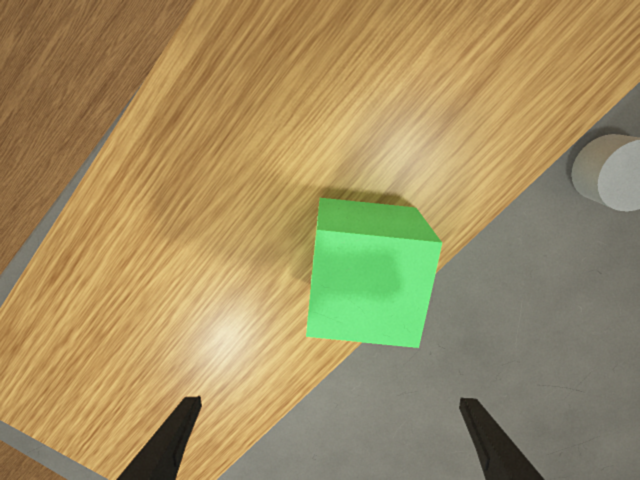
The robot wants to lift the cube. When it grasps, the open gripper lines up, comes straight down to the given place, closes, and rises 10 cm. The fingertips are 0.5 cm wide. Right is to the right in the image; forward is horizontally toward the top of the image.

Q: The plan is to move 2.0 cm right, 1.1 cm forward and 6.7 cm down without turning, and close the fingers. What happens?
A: The fingers miss it, and close on air.
